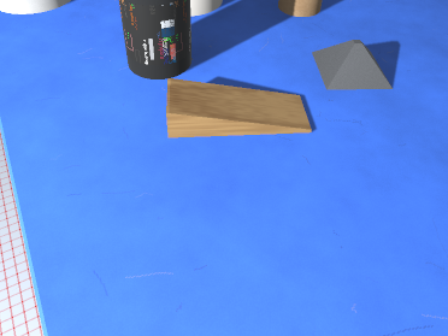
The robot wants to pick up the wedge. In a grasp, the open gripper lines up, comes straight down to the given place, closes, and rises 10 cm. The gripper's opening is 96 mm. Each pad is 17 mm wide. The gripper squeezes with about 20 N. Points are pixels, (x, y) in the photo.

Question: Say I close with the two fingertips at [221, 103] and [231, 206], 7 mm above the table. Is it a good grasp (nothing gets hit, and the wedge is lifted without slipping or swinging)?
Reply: No.
